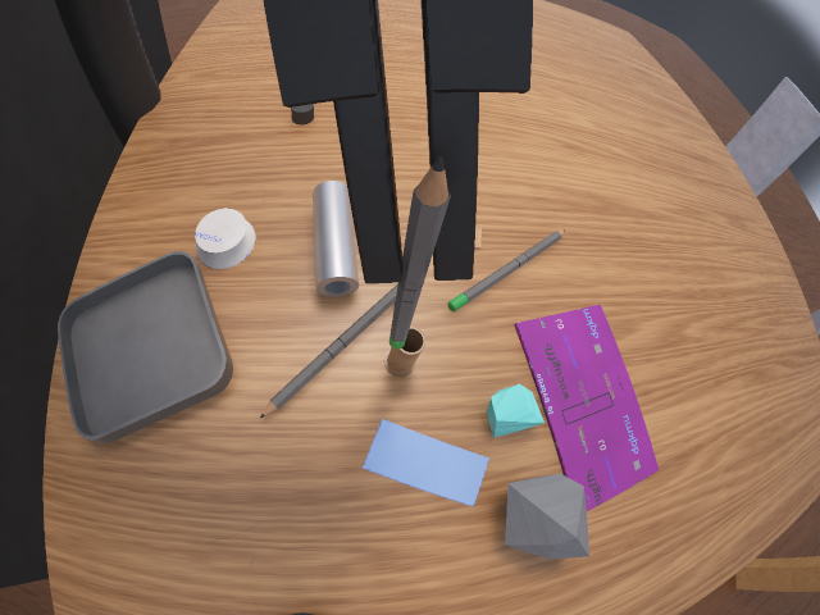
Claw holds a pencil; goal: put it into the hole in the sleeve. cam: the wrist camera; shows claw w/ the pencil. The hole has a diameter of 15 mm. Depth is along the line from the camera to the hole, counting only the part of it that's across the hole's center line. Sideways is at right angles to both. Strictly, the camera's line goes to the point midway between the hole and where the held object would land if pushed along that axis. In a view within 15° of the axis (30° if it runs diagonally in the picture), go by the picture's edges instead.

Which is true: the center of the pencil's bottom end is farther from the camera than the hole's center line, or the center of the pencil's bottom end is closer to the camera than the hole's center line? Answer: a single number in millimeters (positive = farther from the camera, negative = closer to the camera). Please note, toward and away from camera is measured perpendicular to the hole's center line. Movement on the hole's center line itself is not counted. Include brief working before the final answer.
Lower end at (396, 342), hole at (410, 340)
Gap along the axis ≈ 9.2 mm
Pushed straight in, it lands at (394, 347)
Its miss has a component of 13.3 px closer to the camera
Scale that way ≈ 1.61 px/mm
Offset = 13.3 / 1.61 = 8.3 mm
Answer: -8.3
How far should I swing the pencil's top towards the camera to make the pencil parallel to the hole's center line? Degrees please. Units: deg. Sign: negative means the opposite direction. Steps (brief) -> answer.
Lower end at (396, 342)
50 mm back along its center line: (403, 313)
If it were straight, that would be at (412, 303)
The difference has a component of 12.3 px closer to the camera
At about 2.07 px/mm, that's 12.3 / 2.07 = 5.9 mm
Its top leans asin(5.9 / 50) = 7° that way, so its lower end points farther from the camera
Answer: -7
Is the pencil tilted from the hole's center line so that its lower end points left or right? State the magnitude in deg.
right, 2 deg
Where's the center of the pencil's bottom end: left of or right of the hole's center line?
left
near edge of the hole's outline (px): (405, 351)
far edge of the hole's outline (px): (415, 329)
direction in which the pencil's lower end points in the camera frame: [-0.09, 0.34, 0.94]
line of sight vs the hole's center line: 22 deg
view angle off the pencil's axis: 15 deg
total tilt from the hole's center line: 7 deg
